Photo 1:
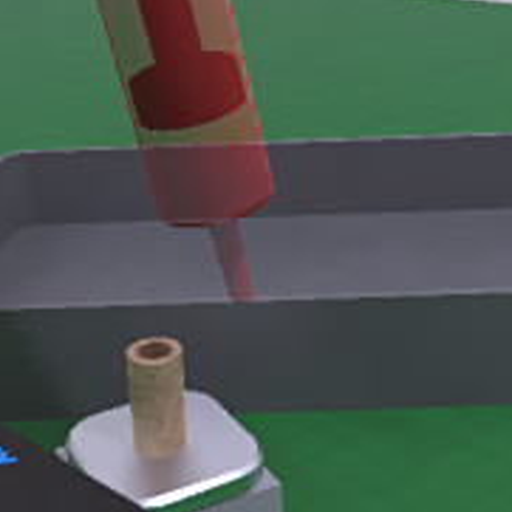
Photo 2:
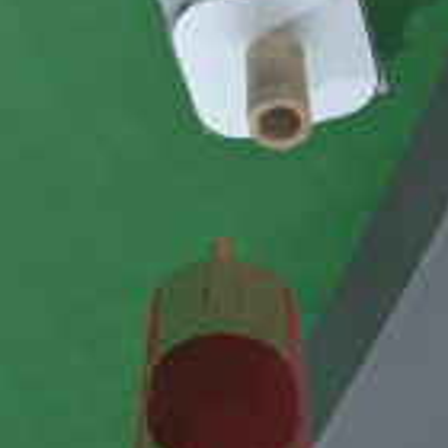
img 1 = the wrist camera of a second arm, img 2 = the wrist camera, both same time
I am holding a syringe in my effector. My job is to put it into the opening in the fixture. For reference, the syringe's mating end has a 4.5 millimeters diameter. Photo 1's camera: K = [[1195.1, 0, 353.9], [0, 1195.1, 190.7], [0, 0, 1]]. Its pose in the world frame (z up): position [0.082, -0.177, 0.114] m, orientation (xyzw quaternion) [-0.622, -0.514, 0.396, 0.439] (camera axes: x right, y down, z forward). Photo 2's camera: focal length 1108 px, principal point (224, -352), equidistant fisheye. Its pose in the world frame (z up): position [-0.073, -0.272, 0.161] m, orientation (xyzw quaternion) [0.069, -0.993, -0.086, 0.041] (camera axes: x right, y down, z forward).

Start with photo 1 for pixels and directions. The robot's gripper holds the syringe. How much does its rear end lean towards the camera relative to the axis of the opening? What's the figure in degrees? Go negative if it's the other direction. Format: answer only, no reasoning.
2

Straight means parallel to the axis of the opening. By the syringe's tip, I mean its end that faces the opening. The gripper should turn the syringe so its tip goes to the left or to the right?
So the tip goes to the left.

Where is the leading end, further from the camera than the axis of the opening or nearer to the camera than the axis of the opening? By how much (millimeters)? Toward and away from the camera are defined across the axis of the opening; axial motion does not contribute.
nearer, 5.9 mm

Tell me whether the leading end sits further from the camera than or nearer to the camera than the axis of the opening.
nearer

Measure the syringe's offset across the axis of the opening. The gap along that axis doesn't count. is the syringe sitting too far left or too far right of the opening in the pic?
too far right

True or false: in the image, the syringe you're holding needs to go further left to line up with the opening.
True

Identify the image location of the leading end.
(242, 297)

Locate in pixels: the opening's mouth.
(154, 350)

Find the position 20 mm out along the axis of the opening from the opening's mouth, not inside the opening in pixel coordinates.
(146, 240)

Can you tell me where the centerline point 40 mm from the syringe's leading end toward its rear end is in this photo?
(180, 62)

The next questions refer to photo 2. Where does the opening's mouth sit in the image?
(279, 123)

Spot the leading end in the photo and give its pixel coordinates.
(222, 247)

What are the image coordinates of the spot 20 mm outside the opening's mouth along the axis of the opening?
(286, 213)

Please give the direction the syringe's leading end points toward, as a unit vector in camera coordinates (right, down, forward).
[0.00, 0.00, 1.00]

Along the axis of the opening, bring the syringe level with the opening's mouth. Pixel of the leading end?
(222, 196)

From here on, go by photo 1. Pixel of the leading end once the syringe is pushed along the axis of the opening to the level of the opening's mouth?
(244, 361)

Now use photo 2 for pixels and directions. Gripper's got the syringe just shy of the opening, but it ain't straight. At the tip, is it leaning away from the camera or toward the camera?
Away

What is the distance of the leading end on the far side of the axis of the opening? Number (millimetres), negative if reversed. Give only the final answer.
13.3

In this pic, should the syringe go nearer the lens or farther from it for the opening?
Nearer

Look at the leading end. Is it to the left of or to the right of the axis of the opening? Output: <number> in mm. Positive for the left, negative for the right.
8.6

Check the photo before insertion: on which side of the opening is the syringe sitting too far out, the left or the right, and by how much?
The left, 8.6 mm
